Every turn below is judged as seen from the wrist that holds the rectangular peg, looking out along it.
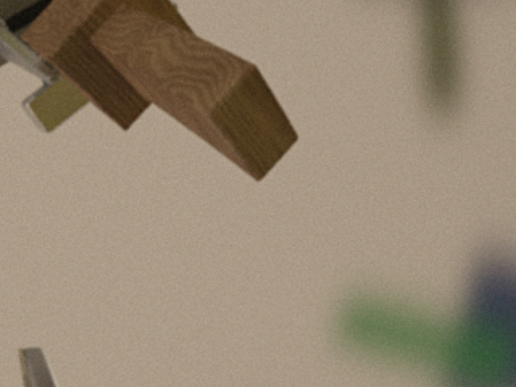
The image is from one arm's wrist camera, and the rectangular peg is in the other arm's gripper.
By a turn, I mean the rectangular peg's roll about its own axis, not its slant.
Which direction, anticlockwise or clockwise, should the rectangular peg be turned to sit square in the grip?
anticlockwise
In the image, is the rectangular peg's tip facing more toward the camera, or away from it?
toward
